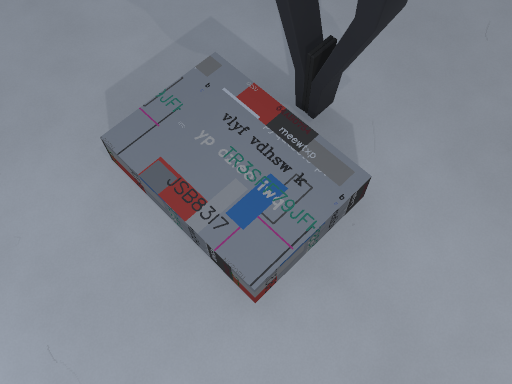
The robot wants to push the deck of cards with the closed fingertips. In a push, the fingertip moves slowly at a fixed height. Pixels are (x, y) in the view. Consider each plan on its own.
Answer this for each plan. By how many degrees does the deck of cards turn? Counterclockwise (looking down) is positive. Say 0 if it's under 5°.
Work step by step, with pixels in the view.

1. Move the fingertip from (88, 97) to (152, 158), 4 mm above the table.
Center of mass: (233, 167)
Looking along the push, its line passes 21 mm right of the center of mass.
Pushing on the right turns it counterclockwise.
Answer: 8

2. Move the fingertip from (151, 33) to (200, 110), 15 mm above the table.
Center of mass: (233, 167)
The line of the push goes through the center of mass.
That leaves almost no lever to turn it.
Answer: 0
